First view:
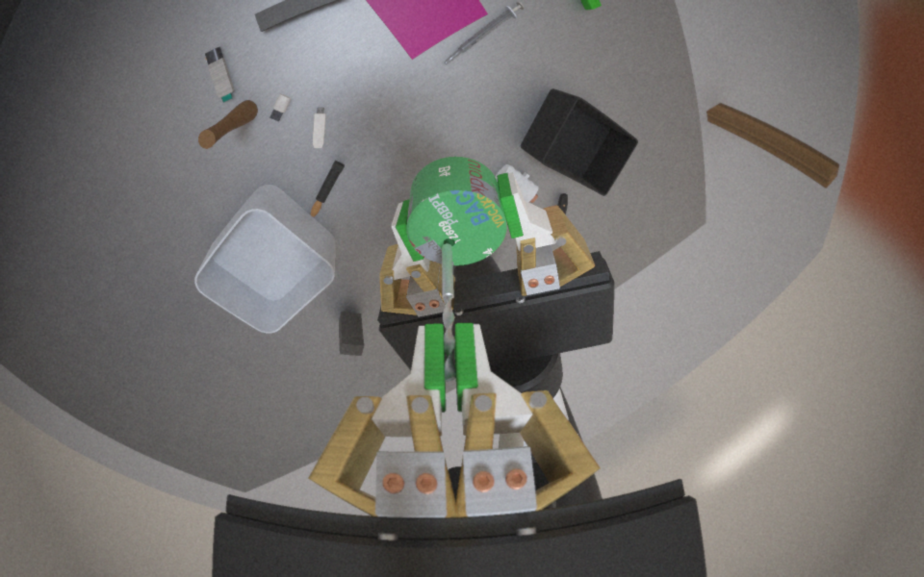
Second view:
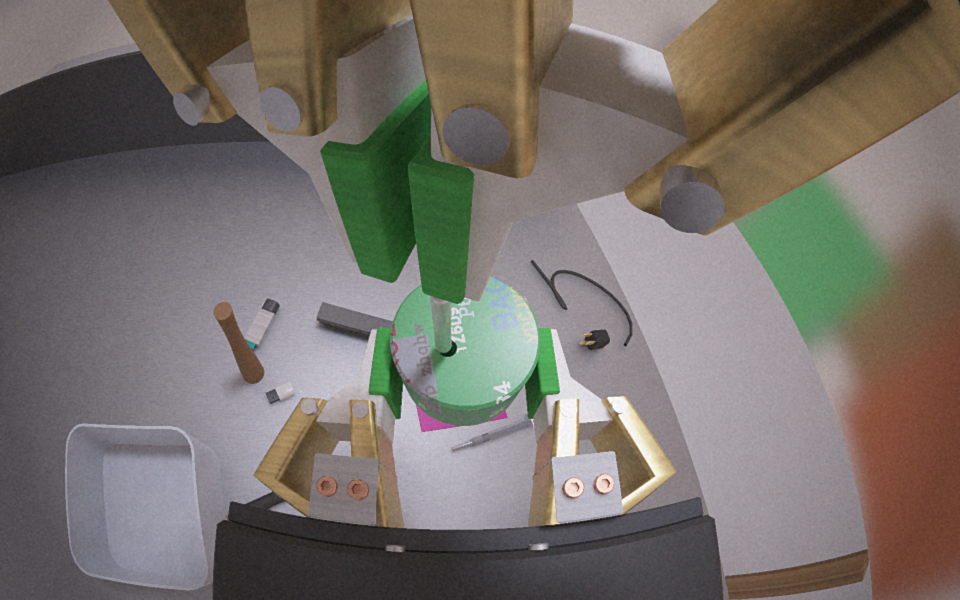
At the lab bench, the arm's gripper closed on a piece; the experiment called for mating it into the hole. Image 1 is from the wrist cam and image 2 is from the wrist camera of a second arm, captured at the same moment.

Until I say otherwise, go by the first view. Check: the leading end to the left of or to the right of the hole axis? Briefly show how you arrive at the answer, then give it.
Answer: Leading end at (446, 246), hole at (449, 242)
Gap along the axis ≈ 1.9 mm
Pushed straight in, it lands at (446, 243)
Its miss has a component of 2.4 px to the left
Scale that way ≈ 2.38 px/mm
Offset = 2.4 / 2.38 = 1.0 mm
=> Left
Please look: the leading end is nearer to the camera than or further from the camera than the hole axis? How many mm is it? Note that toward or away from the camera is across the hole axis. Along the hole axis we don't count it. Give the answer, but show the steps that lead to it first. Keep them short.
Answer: The first view: leading end at (446, 246), hole at (449, 242)
The second view: leading end at (443, 345), hole at (447, 348)
Let g be the gap along the axis, d the offset away from the first view's camera, and s the offset to the right in the first view
s ≈ -1.0 mm
In the first view it looks 1.6 mm out along the axis: 0.69 g + 0.72 d = 1.6
In the second view it looks 0.6 mm out along the axis: 0.37 g - 0.87 d - 0.33 s = 0.6
Solving: g = 1.8 mm, d = 0.5 mm
=> 0.5 mm further
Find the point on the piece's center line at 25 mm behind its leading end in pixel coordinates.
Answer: (448, 294)
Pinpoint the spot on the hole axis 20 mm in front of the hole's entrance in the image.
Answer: (450, 279)
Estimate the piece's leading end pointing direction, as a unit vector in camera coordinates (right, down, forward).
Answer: [-0.05, -0.79, 0.61]
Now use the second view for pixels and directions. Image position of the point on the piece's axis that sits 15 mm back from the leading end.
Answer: (441, 320)
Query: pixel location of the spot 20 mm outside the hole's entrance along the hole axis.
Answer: (446, 313)
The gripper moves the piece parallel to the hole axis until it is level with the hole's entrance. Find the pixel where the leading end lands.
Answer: (443, 348)
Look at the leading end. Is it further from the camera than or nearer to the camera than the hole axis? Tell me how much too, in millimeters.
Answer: 0.1 mm nearer
